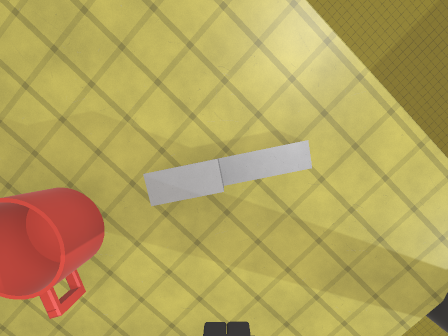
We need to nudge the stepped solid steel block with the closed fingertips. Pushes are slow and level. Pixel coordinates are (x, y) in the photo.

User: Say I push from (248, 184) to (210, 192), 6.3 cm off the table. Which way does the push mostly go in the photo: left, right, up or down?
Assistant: left

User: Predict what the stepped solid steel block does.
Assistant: It slides, and turns clockwise by about 10° (seen from above).
